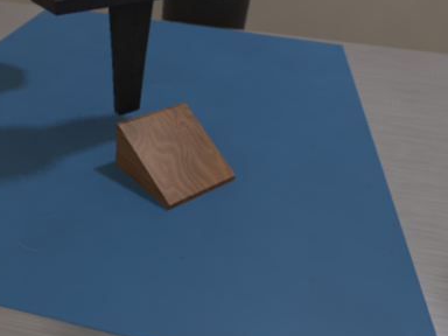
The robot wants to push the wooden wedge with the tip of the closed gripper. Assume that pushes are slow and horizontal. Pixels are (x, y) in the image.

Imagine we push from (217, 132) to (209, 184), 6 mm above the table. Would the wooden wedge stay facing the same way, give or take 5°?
No.
